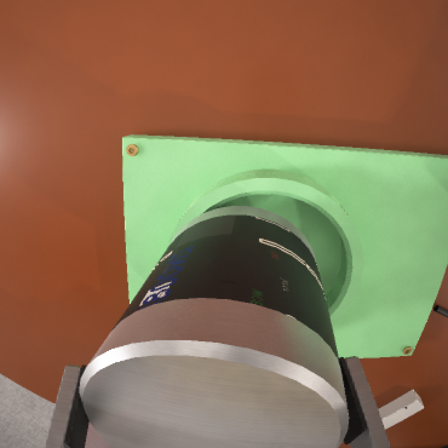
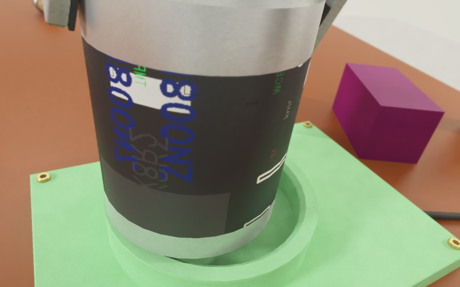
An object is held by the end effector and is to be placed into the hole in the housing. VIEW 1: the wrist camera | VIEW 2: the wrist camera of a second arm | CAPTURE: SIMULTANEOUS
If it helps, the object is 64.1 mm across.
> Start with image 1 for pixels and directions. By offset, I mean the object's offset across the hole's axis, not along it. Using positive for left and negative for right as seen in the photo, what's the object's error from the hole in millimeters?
+9.9 mm
